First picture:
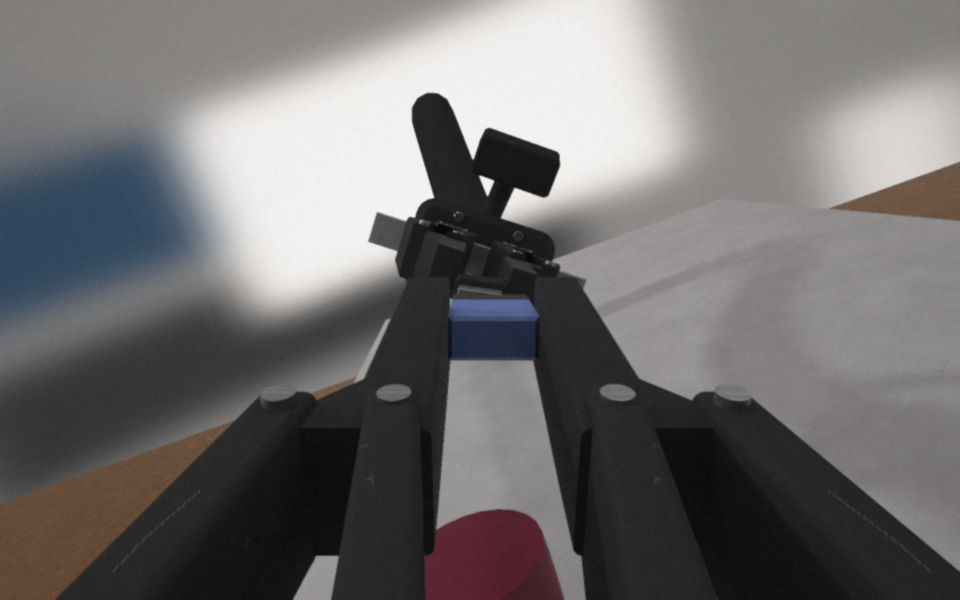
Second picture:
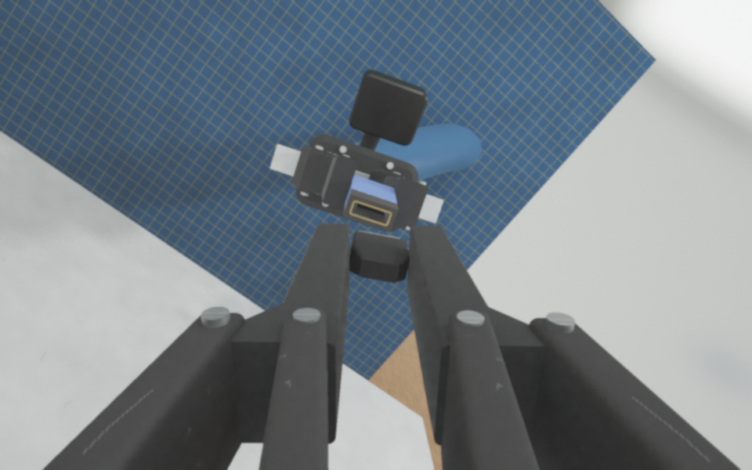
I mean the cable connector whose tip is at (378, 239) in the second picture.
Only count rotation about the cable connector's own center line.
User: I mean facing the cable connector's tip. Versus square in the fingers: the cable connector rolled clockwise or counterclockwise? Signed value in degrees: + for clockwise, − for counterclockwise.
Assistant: -10
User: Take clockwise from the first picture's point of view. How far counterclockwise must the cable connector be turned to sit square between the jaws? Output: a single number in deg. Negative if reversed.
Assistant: -10
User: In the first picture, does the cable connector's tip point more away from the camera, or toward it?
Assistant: toward
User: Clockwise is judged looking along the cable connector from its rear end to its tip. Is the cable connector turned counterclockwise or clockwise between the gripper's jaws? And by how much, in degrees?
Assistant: clockwise, 10°
